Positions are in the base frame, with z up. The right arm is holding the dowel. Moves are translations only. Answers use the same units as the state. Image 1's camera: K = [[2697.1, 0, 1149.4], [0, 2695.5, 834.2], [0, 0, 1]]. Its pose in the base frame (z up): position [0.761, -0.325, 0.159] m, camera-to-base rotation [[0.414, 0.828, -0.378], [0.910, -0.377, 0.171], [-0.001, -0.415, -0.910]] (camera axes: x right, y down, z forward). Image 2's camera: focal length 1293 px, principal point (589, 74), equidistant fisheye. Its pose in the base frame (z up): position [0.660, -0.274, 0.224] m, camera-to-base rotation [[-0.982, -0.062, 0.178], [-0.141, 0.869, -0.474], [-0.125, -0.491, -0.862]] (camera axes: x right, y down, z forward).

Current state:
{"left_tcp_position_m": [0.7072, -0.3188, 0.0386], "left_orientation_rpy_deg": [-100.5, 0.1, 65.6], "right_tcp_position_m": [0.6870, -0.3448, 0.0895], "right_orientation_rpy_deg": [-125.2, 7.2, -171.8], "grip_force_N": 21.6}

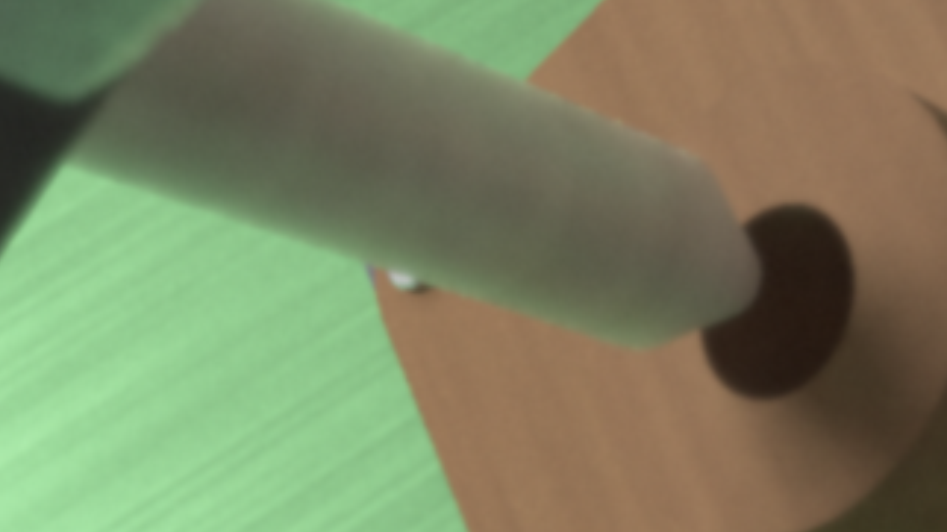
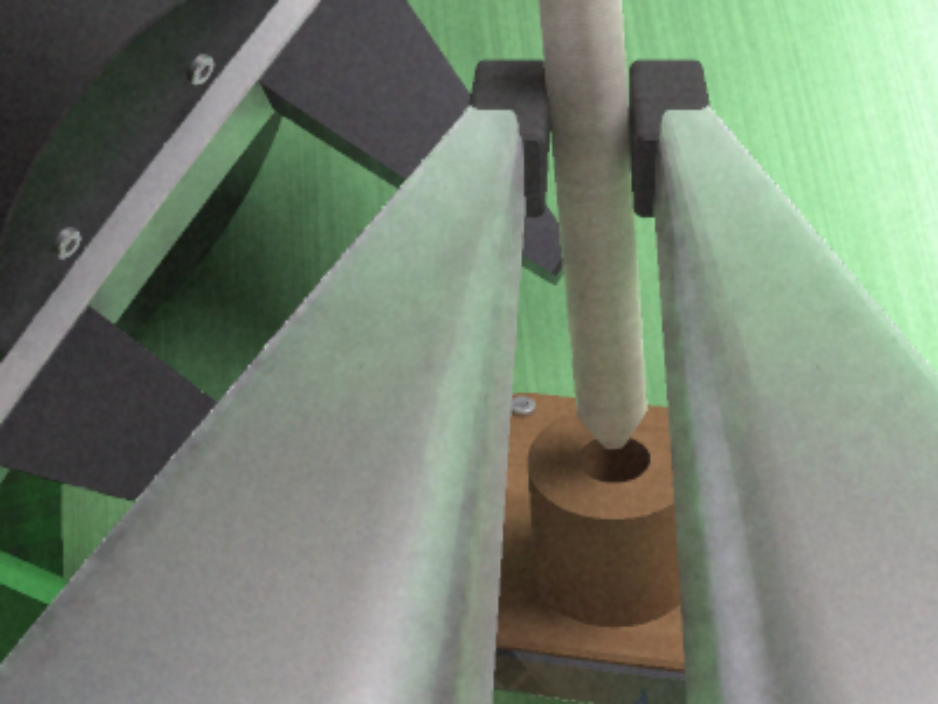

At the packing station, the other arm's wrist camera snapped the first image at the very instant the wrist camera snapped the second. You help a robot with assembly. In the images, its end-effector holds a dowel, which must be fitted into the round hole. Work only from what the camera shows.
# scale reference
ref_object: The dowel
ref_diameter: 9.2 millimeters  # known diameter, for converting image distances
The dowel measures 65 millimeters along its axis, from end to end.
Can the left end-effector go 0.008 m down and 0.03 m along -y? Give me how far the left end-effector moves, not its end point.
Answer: [0.0000, -0.0300, -0.0080]
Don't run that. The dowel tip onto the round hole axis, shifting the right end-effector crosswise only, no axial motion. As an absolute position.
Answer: [0.6870, -0.3450, 0.0894]
